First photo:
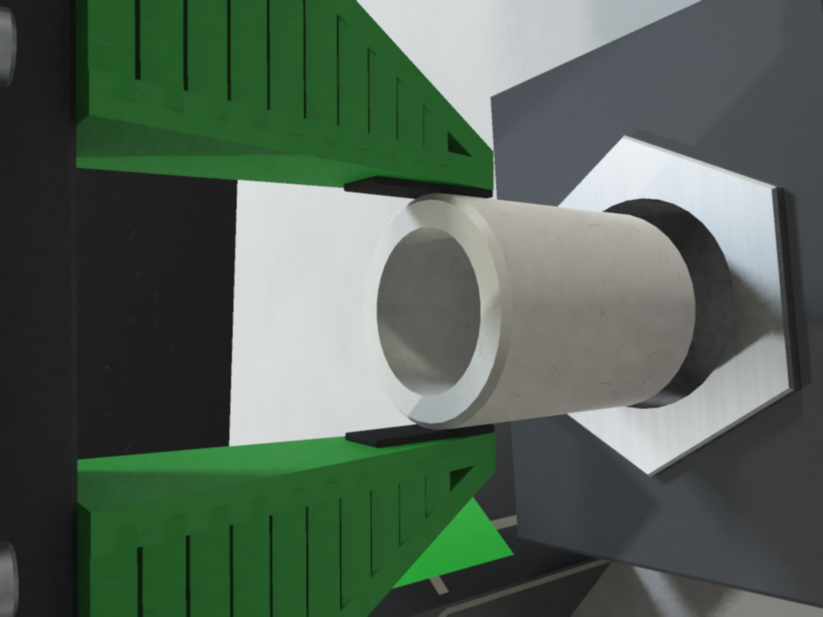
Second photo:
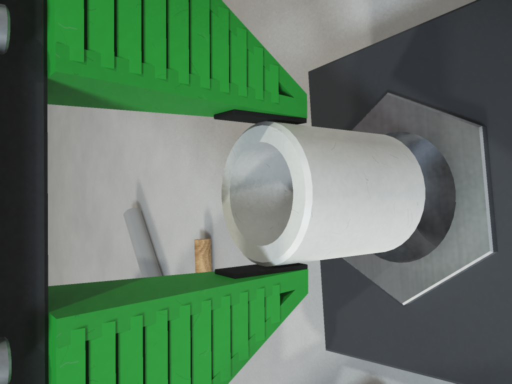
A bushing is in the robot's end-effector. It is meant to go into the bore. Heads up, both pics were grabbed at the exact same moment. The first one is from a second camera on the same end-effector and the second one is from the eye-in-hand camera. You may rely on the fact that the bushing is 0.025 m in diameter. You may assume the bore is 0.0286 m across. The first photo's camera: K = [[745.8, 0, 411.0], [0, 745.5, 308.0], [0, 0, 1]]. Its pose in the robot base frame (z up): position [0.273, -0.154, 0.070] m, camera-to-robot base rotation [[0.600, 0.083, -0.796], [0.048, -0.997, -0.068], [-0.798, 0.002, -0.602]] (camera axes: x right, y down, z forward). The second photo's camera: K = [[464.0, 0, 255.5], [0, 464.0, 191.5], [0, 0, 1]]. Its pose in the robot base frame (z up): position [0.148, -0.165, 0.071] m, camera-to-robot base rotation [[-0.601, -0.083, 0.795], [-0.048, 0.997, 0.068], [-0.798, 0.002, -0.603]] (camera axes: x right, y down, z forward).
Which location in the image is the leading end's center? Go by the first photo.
[608, 310]
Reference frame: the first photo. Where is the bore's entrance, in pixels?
[634, 303]
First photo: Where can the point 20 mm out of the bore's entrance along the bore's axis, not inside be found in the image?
[531, 303]
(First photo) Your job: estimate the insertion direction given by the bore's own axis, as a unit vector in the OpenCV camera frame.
[0.80, 0.00, 0.60]
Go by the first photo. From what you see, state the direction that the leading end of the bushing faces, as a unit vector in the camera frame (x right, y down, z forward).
[0.80, 0.00, 0.60]
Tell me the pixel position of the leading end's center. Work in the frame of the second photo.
[372, 193]
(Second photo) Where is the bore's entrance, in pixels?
[394, 197]
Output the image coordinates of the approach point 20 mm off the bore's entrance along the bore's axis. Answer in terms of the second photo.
[330, 198]
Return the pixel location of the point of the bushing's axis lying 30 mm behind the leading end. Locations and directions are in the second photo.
[260, 193]
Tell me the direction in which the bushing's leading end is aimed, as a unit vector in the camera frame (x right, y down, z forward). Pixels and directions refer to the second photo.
[0.80, 0.00, 0.60]
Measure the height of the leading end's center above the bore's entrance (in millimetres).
6.5 mm
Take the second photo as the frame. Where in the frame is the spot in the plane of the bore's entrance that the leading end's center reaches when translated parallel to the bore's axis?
[391, 193]
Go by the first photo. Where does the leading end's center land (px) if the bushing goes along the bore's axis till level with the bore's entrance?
[639, 310]
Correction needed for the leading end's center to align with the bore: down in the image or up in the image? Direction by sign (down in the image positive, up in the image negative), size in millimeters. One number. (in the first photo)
-0.9
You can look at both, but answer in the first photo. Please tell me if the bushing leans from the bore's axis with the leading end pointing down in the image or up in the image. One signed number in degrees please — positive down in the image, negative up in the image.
0
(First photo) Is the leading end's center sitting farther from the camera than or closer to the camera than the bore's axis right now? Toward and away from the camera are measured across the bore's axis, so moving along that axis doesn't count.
closer
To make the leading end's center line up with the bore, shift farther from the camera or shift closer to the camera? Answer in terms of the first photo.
farther
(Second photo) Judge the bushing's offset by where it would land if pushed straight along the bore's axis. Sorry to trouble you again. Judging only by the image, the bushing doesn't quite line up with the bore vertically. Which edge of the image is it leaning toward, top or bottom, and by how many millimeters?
Top, 0.9 mm
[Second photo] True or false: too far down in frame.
False
